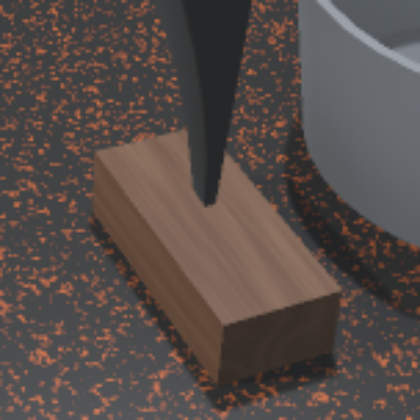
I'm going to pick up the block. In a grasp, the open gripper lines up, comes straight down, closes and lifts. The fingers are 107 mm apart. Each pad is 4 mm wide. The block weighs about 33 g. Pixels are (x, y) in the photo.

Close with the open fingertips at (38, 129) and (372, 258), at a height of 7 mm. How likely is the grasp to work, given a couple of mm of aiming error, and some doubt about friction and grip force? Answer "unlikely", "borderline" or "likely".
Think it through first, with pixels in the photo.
Way in: clear.
The fingers overlap it by 14 mm from their tips.
They meet a corner or a slope.
That's too steep for friction to hold.
Answer: unlikely
